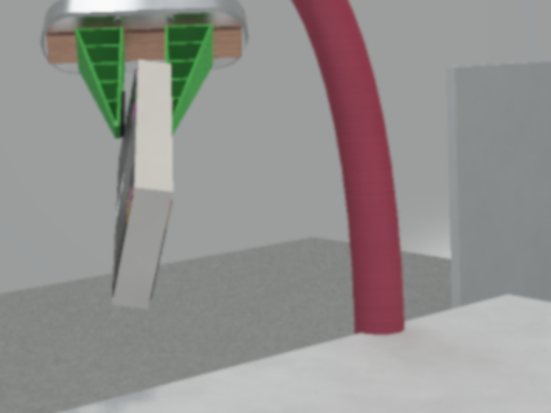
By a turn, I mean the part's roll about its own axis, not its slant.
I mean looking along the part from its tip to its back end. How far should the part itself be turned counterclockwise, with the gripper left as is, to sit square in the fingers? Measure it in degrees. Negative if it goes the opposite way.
12
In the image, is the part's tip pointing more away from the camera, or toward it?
Toward
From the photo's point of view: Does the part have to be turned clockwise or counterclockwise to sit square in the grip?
Counterclockwise
